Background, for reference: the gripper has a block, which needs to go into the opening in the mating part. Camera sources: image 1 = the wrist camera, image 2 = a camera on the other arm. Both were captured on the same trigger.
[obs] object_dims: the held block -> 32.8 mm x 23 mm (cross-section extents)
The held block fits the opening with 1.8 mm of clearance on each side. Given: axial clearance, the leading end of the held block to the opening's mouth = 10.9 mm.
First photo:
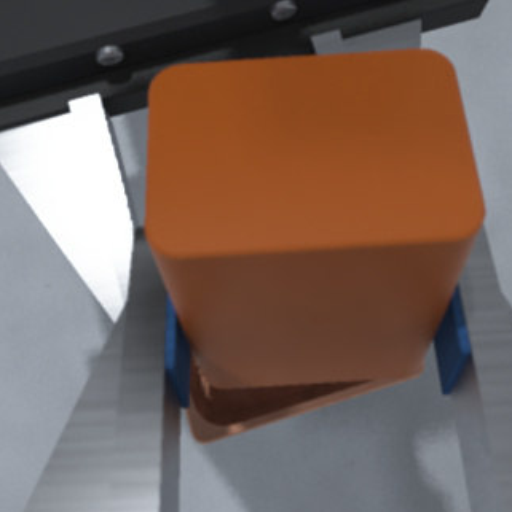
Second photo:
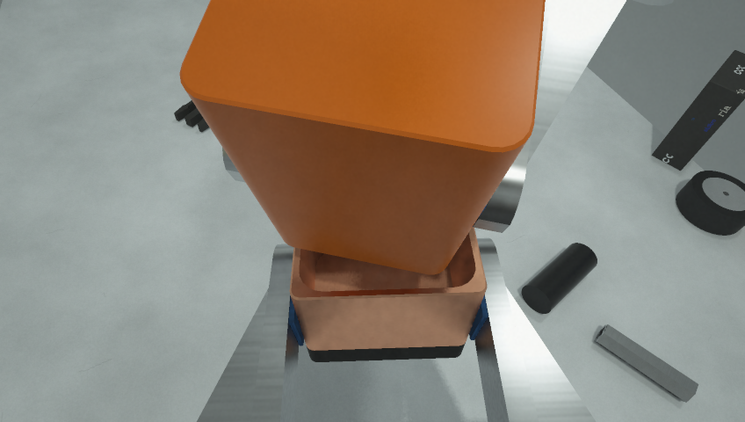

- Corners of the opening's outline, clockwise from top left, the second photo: (305, 191), (459, 187), (480, 286), (297, 292)
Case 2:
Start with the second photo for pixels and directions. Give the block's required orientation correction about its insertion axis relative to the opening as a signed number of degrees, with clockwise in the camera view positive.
-14°
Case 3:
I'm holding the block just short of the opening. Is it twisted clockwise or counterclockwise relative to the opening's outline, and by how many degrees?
Clockwise, 14 degrees.
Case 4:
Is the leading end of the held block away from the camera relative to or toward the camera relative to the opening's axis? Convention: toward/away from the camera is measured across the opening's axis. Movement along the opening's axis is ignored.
Toward
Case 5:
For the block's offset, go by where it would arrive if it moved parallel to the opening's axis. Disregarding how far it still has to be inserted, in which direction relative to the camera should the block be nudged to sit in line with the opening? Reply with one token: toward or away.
away
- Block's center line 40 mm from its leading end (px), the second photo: (371, 74)
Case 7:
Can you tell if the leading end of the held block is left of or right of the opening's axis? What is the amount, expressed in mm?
Left, 2.7 mm
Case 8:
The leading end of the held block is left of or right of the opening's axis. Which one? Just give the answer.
Left
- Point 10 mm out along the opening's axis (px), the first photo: (291, 317)
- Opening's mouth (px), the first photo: (286, 319)
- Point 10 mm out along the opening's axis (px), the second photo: (386, 205)
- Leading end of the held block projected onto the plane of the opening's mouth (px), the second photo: (372, 237)
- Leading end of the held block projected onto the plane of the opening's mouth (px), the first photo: (301, 311)
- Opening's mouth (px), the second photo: (385, 235)
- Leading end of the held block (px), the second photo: (372, 205)
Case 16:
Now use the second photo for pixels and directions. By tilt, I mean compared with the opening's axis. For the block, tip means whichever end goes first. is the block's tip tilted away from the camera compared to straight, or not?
yes
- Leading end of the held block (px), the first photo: (307, 308)
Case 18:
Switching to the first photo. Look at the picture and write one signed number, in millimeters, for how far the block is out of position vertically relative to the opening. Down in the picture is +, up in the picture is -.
-1.4 mm
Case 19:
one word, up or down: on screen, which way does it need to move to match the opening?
down
